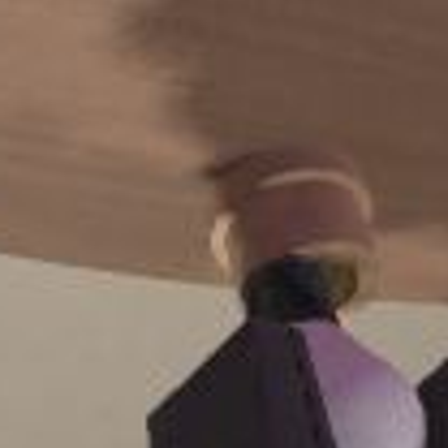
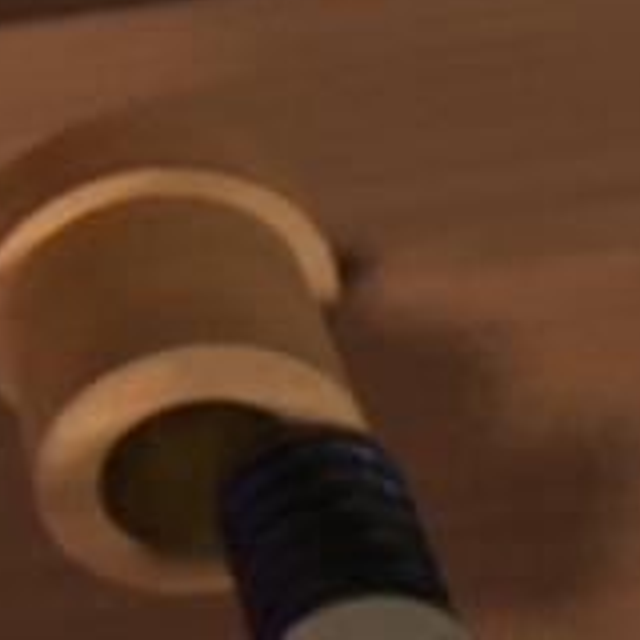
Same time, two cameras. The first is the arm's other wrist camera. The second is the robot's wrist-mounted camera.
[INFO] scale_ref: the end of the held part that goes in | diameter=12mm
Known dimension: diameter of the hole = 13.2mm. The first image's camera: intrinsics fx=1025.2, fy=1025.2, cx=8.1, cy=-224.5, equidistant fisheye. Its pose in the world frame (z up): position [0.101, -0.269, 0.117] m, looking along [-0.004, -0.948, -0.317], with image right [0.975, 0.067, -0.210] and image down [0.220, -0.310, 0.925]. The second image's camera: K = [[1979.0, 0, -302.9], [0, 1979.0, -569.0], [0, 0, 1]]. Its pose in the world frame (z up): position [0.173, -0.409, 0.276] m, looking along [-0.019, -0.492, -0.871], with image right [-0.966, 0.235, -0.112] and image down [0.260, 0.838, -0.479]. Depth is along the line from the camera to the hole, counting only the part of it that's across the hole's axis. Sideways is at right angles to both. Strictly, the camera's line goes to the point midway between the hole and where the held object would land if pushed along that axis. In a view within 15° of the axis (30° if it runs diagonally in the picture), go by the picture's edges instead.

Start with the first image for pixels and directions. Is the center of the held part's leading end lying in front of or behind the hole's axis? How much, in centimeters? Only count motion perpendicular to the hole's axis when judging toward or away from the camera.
In front, 0.5 cm
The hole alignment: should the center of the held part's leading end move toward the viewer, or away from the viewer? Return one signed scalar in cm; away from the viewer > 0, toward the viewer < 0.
0.5
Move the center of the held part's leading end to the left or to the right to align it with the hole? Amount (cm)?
Right, 0.4 cm
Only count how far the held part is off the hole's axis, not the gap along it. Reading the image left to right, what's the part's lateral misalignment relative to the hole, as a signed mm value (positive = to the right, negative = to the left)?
-4 mm
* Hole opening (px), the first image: (313, 293)
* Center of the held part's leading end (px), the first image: (281, 282)
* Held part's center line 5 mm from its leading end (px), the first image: (289, 309)
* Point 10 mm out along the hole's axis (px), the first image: (330, 348)
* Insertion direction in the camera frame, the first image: [-0.01, -0.37, 0.93]
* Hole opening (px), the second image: (203, 477)
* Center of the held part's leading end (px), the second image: (304, 489)
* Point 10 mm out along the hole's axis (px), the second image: (247, 628)
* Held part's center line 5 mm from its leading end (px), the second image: (329, 562)
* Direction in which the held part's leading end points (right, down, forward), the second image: [-0.01, -0.37, 0.93]
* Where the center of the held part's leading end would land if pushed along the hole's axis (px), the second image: (304, 487)
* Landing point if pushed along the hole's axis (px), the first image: (281, 281)
